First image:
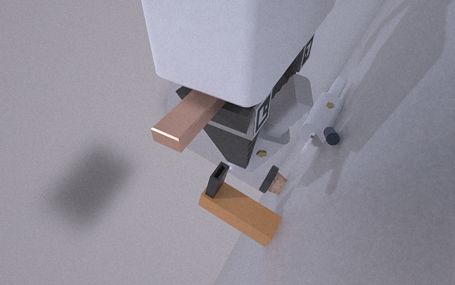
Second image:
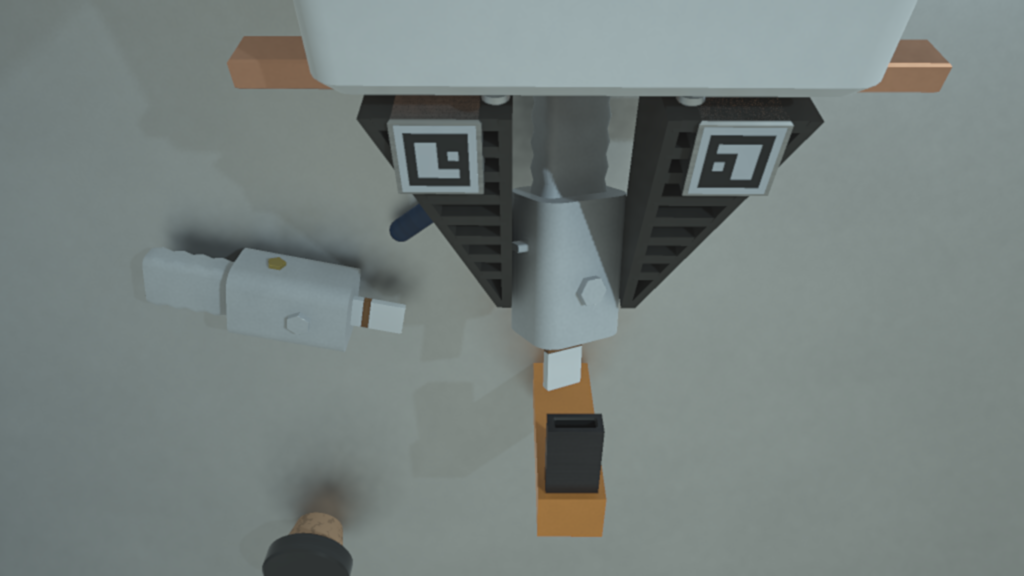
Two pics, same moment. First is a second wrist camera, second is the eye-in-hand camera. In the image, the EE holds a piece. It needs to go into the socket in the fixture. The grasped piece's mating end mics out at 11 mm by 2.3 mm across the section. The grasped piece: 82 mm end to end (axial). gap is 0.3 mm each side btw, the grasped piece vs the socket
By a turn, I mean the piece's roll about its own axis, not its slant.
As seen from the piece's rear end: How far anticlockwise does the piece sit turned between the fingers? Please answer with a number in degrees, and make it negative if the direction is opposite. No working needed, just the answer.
29.7
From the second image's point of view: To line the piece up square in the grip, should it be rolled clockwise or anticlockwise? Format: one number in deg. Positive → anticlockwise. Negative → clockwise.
-29.7
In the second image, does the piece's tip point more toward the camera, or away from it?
away
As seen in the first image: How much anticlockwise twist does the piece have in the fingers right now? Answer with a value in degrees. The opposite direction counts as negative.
29.7
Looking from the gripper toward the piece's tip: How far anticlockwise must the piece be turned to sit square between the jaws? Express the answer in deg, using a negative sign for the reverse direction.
-29.7
